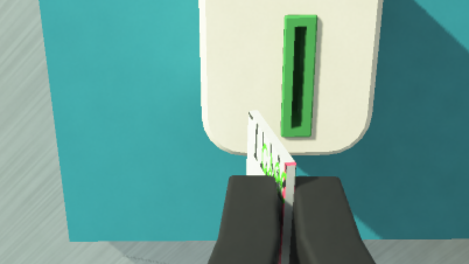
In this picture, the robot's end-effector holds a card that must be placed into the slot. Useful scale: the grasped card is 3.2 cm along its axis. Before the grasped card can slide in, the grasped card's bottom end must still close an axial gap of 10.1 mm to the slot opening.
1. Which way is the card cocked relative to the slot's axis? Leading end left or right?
left

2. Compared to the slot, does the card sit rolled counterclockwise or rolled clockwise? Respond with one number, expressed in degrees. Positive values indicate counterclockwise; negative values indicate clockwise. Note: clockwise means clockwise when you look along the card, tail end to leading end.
-2

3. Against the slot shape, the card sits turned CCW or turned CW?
CW

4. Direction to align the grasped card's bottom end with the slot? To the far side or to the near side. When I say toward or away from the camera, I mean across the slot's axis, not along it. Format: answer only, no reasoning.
near side

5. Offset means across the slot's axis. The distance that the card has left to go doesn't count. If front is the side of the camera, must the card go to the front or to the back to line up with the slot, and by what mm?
To the front, 13.6 mm.

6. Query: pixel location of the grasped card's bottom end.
(251, 159)

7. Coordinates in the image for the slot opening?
(298, 79)

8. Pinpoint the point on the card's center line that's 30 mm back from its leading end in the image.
(285, 216)

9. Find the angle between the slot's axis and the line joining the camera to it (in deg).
19°

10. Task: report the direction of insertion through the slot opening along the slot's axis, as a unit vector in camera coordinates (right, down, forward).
[0.03, -0.49, 0.87]

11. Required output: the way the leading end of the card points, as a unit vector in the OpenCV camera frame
[-0.17, -0.47, 0.87]

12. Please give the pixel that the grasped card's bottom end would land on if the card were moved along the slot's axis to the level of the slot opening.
(249, 142)
